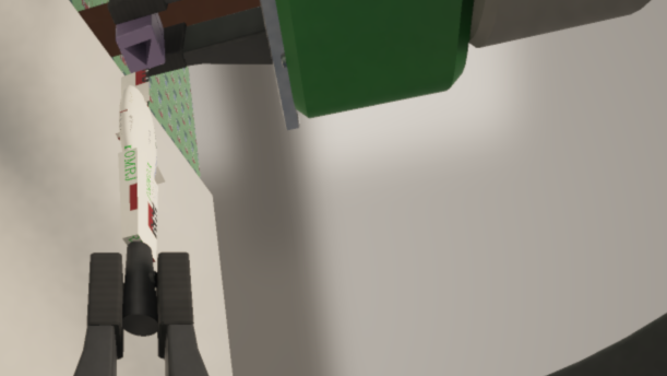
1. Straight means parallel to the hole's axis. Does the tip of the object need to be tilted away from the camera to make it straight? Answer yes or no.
yes
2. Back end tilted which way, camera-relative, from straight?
Away from the camera.
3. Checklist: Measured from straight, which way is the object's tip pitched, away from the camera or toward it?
The tip is pitched 3° toward the camera.
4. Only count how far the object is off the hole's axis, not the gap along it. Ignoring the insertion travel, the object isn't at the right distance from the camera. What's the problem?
It's too close to the camera.
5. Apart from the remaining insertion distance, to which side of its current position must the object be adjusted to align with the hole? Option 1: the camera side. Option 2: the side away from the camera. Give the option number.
2
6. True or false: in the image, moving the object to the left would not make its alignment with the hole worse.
False
